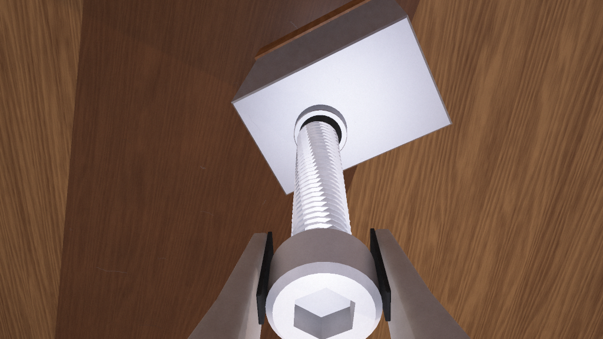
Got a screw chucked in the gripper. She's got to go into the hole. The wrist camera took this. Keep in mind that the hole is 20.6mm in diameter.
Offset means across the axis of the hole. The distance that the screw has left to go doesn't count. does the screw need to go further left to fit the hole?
no
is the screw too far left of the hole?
yes
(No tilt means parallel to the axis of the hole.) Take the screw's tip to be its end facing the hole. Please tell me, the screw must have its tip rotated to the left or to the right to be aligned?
To the right.
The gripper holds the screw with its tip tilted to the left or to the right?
The tip is tilted to the left.
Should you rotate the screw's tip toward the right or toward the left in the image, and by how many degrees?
Toward the right, 3°
